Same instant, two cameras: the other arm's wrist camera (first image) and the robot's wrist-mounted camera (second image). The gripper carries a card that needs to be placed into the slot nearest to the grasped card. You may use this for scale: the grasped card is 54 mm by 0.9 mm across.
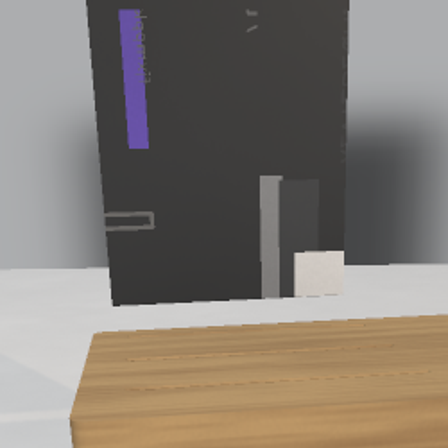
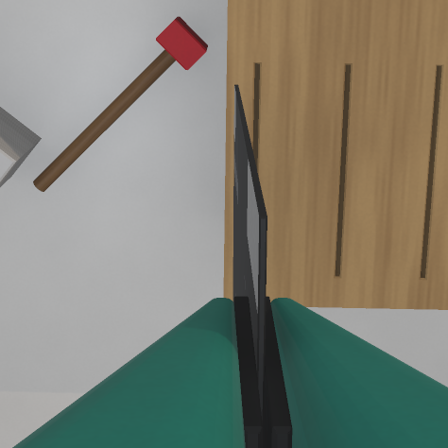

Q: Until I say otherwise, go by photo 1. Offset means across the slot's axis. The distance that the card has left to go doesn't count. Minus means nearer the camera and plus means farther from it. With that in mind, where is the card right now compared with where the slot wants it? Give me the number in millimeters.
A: +4.3 mm
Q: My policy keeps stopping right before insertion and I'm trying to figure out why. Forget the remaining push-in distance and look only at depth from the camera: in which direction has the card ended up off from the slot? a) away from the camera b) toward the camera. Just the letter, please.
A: a
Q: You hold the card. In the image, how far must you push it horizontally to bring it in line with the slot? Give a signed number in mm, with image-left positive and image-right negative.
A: -4.3 mm
